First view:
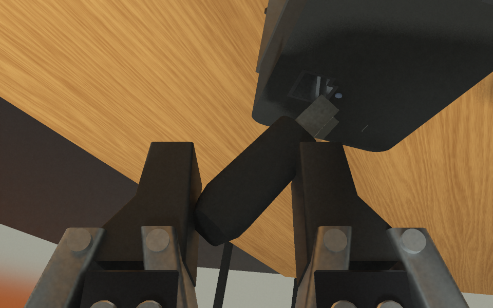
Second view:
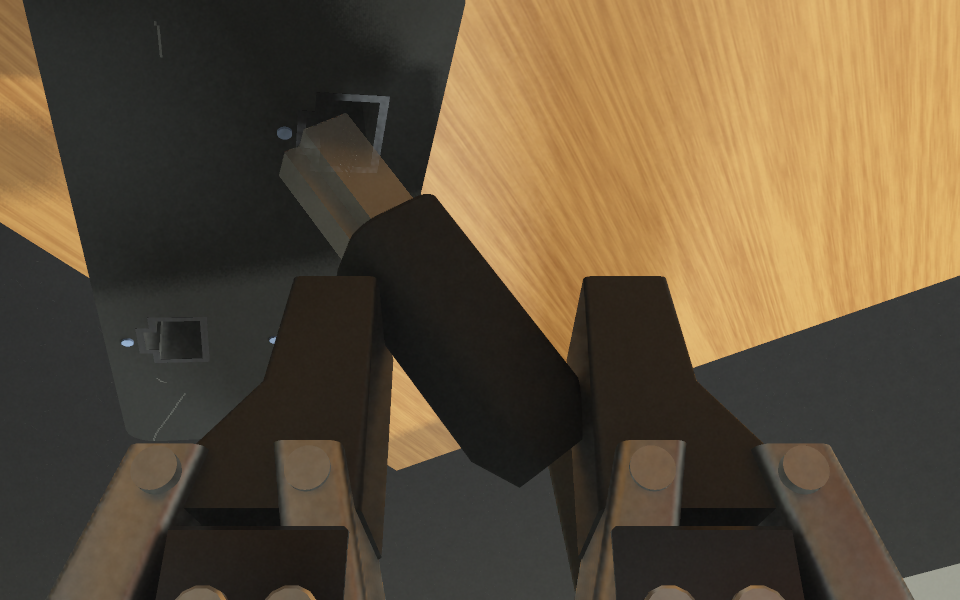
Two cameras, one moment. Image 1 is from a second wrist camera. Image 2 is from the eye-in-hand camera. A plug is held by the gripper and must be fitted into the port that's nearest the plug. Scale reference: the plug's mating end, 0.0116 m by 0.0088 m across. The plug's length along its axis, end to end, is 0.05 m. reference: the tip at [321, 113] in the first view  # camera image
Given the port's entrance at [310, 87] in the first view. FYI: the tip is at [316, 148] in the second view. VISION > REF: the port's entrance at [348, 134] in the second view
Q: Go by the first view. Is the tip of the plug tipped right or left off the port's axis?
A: right
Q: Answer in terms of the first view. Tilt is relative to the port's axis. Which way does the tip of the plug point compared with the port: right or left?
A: Right
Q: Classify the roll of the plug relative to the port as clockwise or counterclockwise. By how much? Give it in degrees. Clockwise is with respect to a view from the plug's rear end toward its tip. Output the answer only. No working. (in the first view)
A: clockwise, 3.7 degrees
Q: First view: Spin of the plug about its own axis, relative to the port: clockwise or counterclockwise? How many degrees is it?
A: clockwise, 3.7 degrees
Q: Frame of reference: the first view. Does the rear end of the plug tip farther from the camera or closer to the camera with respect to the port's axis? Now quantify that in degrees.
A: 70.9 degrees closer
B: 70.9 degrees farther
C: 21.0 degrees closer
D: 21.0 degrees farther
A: C
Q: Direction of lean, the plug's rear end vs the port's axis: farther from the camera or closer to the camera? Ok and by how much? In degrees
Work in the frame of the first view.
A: closer, 21.0 degrees
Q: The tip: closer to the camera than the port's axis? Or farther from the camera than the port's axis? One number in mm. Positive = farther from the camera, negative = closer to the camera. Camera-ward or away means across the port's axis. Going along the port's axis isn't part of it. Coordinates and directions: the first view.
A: 4
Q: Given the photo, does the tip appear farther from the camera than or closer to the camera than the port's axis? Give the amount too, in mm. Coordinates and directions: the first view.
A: farther, 4 mm
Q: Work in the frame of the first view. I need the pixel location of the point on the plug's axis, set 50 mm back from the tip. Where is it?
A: [207, 227]
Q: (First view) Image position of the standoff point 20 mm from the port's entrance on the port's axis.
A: [302, 150]
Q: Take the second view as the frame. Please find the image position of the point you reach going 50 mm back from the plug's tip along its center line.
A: [552, 458]
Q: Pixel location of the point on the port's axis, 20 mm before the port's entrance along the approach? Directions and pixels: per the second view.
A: [360, 247]
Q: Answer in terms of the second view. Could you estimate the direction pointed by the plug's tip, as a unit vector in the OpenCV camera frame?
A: [-0.60, -0.78, 0.19]
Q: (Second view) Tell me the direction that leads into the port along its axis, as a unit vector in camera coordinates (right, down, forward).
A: [-0.16, -0.81, 0.56]
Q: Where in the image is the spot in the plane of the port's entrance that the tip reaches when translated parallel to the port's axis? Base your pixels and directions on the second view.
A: [314, 118]
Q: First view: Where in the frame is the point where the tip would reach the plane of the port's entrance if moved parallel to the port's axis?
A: [322, 96]
